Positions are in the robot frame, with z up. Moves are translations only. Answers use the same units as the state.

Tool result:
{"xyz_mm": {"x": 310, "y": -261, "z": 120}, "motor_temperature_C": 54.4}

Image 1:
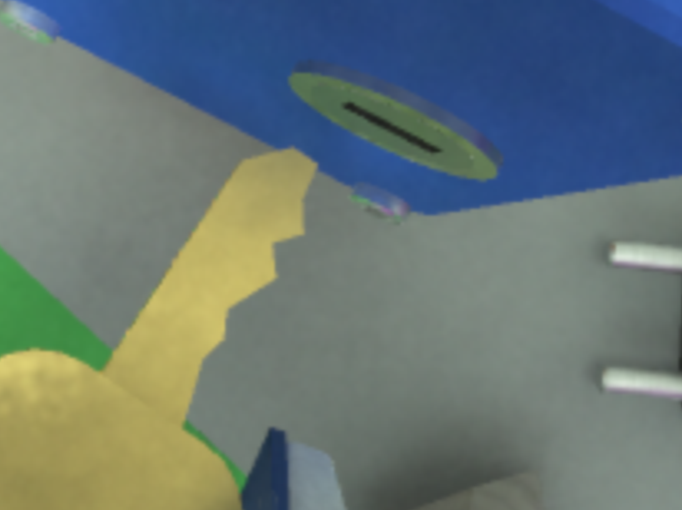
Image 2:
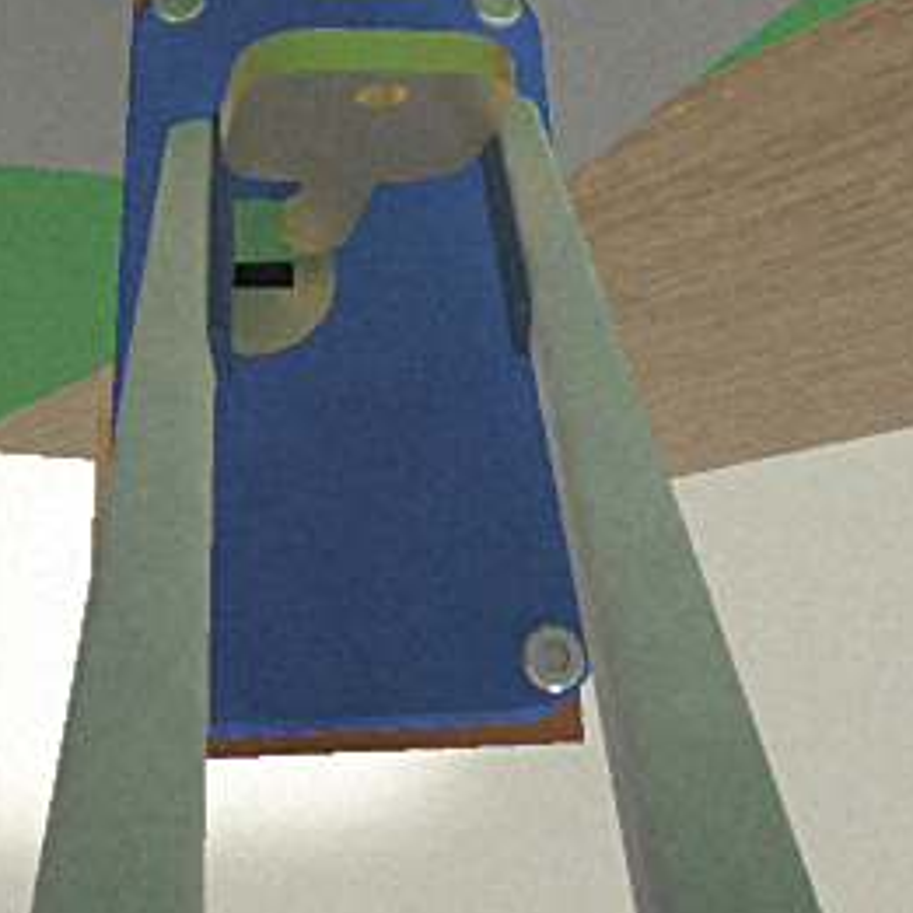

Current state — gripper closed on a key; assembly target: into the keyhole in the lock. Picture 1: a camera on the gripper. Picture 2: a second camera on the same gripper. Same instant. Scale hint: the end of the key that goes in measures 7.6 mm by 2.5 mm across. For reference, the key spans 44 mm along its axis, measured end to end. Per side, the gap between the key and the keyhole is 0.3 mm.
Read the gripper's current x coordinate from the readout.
310
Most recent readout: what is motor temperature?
54.4 C
